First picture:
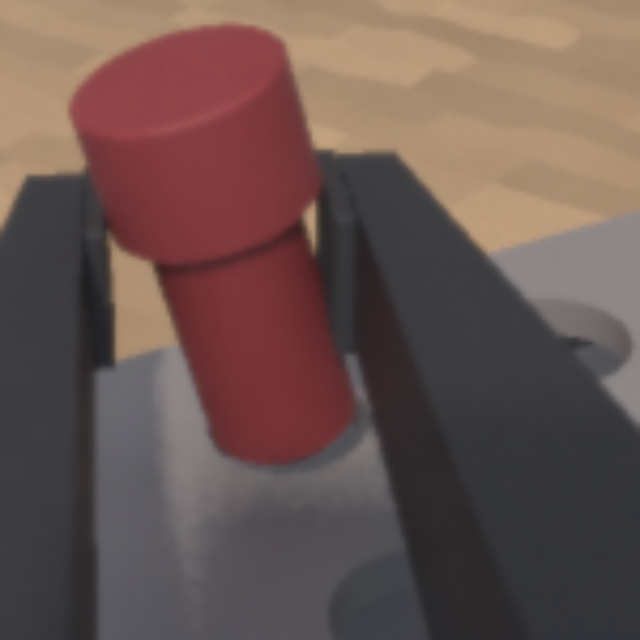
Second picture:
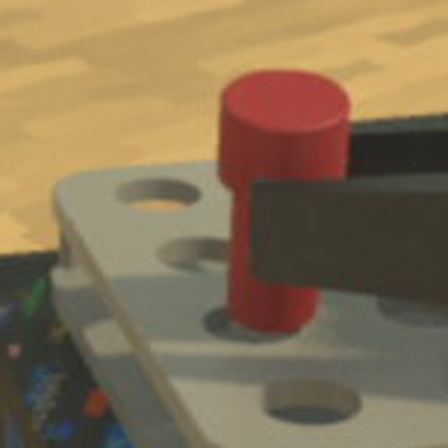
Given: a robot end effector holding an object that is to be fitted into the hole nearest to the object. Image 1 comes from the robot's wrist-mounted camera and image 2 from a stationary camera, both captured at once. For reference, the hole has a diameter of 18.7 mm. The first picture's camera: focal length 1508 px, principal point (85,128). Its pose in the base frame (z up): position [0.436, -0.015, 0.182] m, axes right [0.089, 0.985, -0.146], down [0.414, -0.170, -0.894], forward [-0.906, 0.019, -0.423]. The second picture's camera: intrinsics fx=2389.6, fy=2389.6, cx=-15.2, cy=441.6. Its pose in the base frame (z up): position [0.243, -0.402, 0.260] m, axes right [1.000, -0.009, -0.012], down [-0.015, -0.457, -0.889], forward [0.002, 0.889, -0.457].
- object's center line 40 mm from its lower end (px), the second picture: (283,126)
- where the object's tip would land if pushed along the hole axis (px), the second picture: (270,324)
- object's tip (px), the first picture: (286,426)
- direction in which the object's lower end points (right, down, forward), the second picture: [0.02, 0.80, 0.59]
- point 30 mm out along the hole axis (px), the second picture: (258,172)
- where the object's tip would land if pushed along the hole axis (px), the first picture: (288,439)
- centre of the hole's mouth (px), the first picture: (287,421)
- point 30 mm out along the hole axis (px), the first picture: (262,193)
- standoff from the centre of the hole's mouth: 1.8 mm
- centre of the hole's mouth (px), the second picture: (251,323)

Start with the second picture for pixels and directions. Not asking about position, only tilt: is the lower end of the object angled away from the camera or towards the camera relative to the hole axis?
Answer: away

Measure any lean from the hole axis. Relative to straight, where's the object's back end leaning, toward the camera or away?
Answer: It's leaning toward the camera.
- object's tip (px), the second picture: (270,315)

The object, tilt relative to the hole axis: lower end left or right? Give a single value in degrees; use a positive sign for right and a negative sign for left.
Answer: -1

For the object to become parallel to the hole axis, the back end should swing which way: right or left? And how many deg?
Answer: left, 1°
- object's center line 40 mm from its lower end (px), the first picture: (190,123)
